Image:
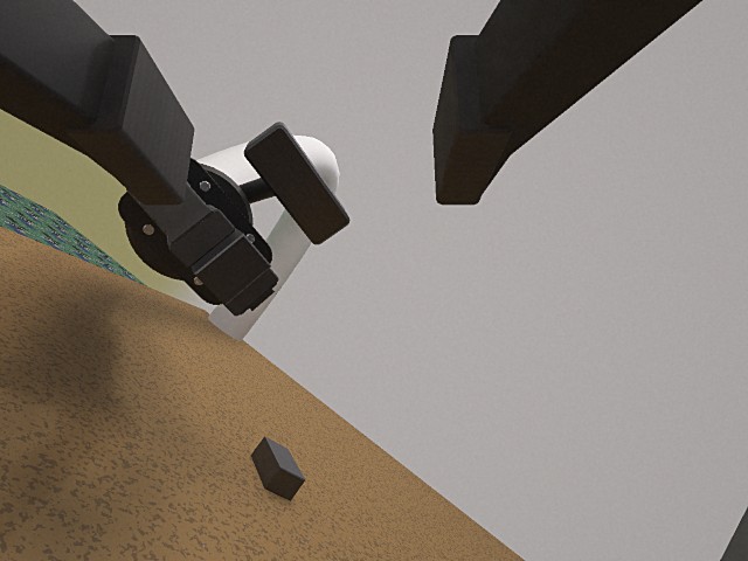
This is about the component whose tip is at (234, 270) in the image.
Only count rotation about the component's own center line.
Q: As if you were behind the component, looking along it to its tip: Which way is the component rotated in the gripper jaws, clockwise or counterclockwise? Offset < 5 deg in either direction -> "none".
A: none
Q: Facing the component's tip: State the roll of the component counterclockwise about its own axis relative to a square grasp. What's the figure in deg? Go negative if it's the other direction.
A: 0.0
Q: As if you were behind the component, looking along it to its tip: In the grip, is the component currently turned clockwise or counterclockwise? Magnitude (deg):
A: 0.0 deg
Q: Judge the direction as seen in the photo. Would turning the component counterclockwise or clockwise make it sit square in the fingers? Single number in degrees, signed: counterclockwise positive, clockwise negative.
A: 0.0
